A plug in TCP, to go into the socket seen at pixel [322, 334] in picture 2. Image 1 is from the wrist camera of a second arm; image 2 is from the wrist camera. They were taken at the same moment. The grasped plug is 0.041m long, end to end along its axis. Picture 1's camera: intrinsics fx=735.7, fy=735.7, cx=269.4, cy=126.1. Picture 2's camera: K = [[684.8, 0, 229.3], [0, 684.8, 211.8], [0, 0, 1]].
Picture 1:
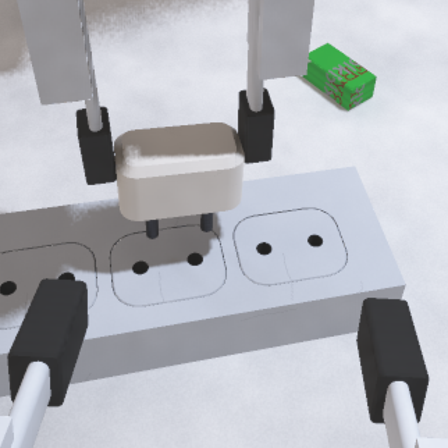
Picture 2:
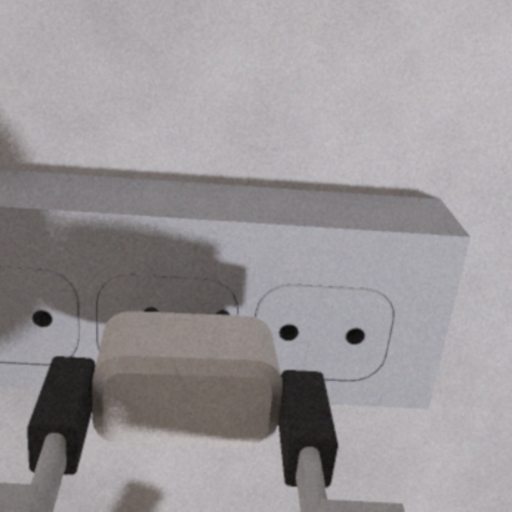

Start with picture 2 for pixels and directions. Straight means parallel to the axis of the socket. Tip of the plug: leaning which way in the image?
Left
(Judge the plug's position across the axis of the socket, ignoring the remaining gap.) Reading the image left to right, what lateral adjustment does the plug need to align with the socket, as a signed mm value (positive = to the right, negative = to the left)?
+36.3 mm
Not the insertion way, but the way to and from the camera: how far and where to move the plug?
14.9 mm farther from the camera
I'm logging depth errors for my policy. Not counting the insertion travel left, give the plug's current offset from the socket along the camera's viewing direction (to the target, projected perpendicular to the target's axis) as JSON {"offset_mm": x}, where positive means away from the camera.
{"offset_mm": -14.9}
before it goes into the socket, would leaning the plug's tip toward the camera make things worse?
no
